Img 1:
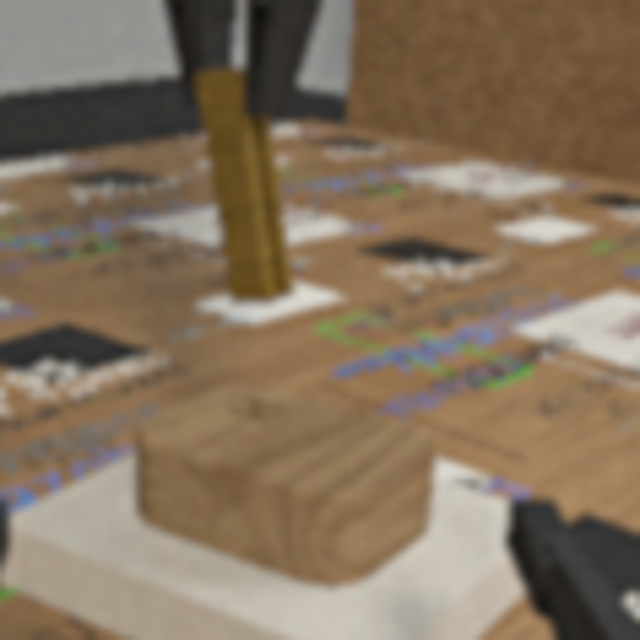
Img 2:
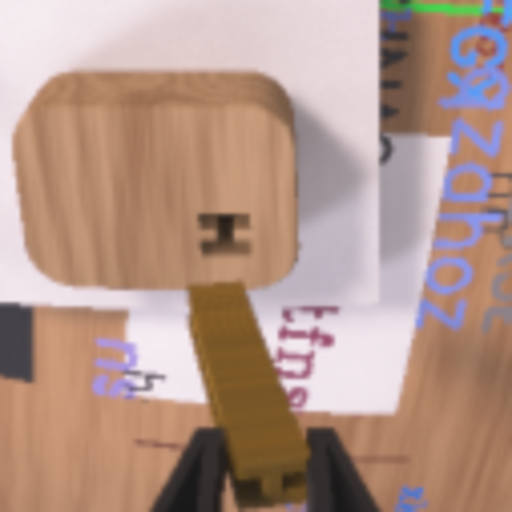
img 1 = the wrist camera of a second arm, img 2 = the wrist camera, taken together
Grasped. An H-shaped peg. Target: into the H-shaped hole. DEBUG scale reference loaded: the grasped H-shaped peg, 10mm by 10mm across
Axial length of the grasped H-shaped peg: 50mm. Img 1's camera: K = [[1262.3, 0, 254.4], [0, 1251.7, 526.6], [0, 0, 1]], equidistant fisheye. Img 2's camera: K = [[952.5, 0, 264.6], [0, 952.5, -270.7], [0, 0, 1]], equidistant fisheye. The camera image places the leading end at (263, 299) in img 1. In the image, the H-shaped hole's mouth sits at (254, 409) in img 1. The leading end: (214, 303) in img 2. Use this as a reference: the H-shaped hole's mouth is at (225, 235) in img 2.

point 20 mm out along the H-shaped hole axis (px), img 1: (258, 323)
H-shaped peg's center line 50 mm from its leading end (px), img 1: (229, 68)
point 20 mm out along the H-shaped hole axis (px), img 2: (221, 287)
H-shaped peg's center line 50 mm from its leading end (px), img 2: (274, 486)
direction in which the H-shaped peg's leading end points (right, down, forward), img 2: [-0.20, 0.03, 0.98]
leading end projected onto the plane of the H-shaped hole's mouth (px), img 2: (220, 234)
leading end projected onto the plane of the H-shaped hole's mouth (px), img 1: (258, 410)

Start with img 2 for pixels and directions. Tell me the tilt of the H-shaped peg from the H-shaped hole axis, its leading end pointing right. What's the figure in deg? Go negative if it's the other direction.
-12

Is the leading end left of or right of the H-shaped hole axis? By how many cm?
left, 0.10 cm
